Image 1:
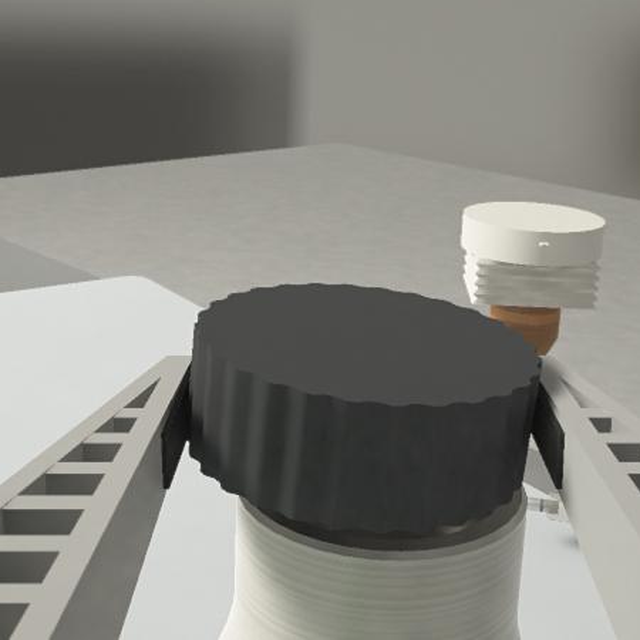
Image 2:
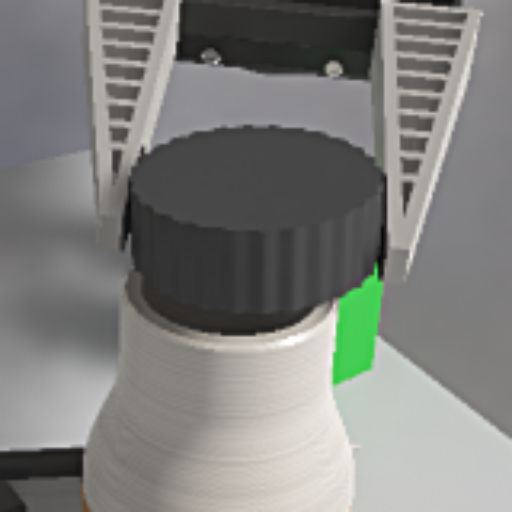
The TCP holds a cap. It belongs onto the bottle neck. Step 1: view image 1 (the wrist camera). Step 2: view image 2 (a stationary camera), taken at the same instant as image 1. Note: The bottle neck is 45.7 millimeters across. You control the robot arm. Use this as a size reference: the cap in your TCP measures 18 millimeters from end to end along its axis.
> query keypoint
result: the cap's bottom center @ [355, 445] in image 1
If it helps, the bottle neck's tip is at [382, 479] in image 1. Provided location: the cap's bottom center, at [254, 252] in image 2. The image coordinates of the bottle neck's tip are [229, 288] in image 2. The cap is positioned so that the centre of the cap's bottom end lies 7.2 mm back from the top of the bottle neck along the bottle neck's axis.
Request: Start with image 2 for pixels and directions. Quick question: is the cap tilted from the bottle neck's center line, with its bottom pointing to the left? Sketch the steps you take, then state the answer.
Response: Bottom at [254, 252]
10 mm back along its center line: [254, 209]
If it were straight, that would be at [257, 209]
The difference has a component of 3.1 px to the left
At about 4.89 px/mm, that's 3.1 / 4.89 = 0.6 mm
Its back end leans asin(0.6 / 10) = 3° that way, so its bottom points to the right
Answer: no
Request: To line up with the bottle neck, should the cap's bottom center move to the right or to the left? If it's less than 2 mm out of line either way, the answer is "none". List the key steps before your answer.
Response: Bottom at [254, 252], bottle neck at [229, 288]
Gap along the axis ≈ 7.2 mm
Pushed straight on, it lands at [252, 282]
Its miss has a component of 22.4 px to the right
Scale that way ≈ 4.77 px/mm
Offset = 22.4 / 4.77 = 4.7 mm
Answer: left
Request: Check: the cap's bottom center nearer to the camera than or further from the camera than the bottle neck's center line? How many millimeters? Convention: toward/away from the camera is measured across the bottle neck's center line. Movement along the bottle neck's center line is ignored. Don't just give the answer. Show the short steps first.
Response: Image 2: bottom at [254, 252], bottle neck at [229, 288]
Image 1: bottom at [355, 445], bottle neck at [382, 479]
Let g be the gap along the axis, d the offset away from image 2's camera, and s the offset to the right in image 2
s ≈ 4.7 mm
In image 2 it looks 7.9 mm out along the axis: 0.87 g + 0.5 d = 7.9
In image 1 it looks 4.8 mm out along the axis: 0.9 g - 0.44 d - 0.04 s = 4.8
Solving: g = 7.2 mm, d = 3.3 mm
Answer: further, 3.3 mm
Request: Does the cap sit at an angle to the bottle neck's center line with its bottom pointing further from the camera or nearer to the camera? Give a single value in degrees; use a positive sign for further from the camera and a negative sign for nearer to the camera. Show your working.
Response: If it were straight, the cap would be seen about 61° from end-on
It's seen about 62° from end-on
Its back end leans 62 - 61 = 1° further from the camera, so its bottom points nearer to the camera
Answer: -1
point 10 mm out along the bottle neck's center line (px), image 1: [385, 421]
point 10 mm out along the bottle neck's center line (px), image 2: [232, 247]
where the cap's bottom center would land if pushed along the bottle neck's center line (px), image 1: [353, 488]
